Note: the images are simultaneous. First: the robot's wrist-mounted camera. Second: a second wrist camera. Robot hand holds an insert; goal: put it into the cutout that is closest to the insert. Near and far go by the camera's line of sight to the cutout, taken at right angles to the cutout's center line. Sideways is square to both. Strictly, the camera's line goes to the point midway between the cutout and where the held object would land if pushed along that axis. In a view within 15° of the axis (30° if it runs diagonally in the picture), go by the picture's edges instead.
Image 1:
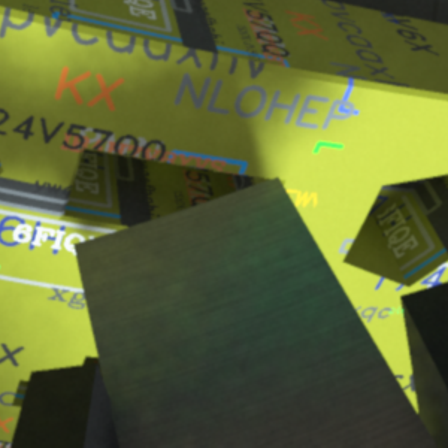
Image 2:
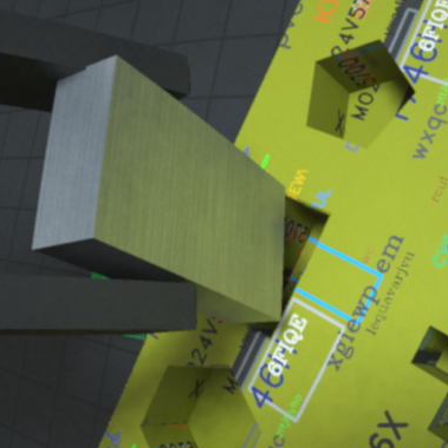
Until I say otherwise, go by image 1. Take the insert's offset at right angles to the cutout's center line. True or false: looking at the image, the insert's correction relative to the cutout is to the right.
False
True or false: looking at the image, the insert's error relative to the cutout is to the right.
True
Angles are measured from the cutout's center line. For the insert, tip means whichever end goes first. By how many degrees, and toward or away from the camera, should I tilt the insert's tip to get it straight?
1.6 degrees, away from the camera.
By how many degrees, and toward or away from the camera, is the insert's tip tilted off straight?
1.6 degrees, toward the camera.
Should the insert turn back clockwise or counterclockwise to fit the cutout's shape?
clockwise
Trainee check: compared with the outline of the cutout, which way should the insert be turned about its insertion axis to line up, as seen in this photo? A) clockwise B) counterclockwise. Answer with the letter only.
A
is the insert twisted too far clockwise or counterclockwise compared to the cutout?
counterclockwise
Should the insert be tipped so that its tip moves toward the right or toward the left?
Its tip should move toward the right.
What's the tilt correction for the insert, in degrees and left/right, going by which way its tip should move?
6.5° right
